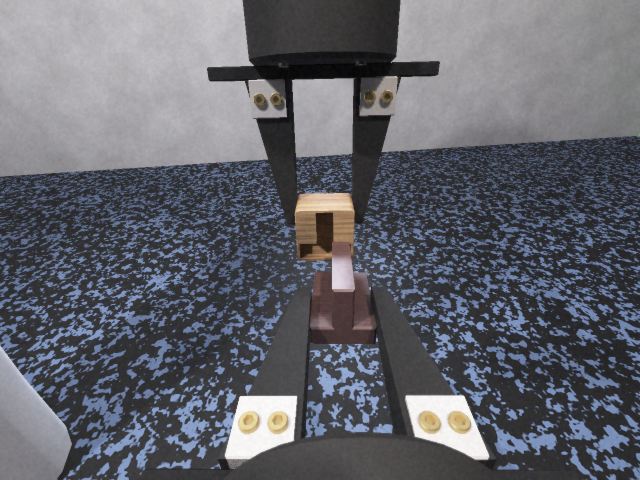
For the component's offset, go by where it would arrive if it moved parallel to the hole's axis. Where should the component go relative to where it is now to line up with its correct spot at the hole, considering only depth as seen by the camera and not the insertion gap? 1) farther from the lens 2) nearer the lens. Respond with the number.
2
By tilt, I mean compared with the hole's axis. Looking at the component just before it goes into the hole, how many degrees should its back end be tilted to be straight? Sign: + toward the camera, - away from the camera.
-6°
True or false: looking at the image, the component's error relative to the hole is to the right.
True
